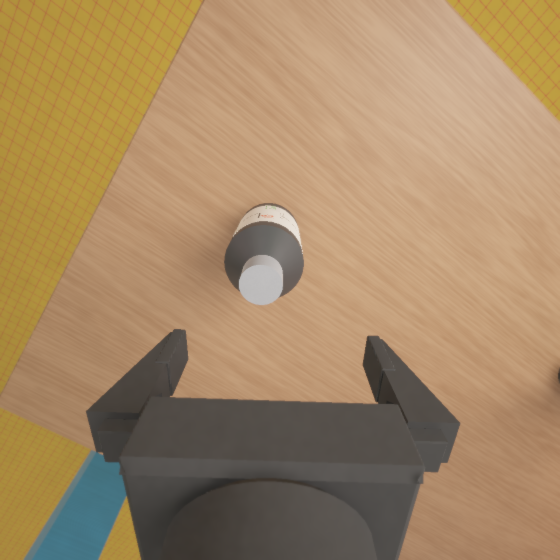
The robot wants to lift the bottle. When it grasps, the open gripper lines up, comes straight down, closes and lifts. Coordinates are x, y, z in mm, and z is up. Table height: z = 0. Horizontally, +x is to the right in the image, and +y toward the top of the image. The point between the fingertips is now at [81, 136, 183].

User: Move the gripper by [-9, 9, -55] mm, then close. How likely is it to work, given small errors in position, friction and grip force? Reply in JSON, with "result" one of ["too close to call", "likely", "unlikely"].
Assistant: {"result": "too close to call"}
